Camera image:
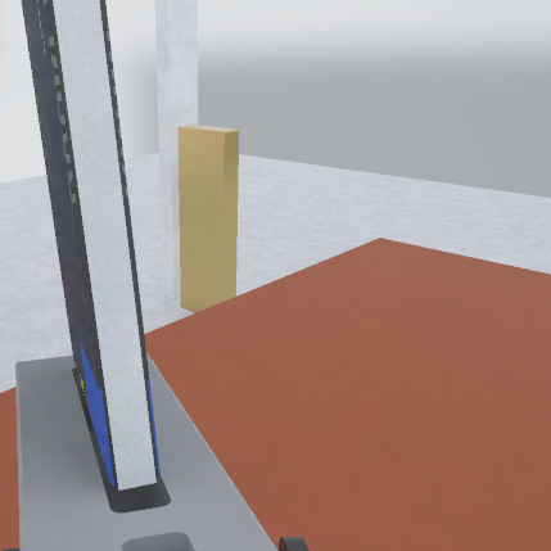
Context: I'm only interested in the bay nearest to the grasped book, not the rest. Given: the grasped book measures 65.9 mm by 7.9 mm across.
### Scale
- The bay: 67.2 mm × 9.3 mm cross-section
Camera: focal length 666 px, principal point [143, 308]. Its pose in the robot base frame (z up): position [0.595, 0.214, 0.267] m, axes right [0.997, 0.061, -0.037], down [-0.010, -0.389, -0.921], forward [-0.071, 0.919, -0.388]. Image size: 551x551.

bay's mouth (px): [110, 419]
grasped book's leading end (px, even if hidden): [107, 406]
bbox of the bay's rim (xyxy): [71, 363, 173, 515]
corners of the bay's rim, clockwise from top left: [71, 367], [109, 363], [173, 504], [111, 515]
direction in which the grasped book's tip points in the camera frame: [0.11, 0.96, 0.26]
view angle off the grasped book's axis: 67°
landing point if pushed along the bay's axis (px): [108, 411]
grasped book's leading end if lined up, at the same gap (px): [109, 414]
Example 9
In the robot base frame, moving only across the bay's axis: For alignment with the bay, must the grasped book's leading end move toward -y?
yes
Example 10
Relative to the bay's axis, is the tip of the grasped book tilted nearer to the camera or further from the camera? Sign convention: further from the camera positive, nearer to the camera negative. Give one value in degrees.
0
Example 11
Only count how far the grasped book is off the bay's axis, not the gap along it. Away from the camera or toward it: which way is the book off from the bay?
away
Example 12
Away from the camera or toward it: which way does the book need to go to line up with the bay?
toward
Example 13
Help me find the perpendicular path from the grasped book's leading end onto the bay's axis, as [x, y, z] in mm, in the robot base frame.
[0.9, -4.0, 0.6]
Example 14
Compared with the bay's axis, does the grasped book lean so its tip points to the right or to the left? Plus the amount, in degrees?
right, 3°
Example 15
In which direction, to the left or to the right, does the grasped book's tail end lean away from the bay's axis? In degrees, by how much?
left, 3°
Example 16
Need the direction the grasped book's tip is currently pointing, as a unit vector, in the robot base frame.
[0.08, -0.13, -0.99]
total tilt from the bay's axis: 3°
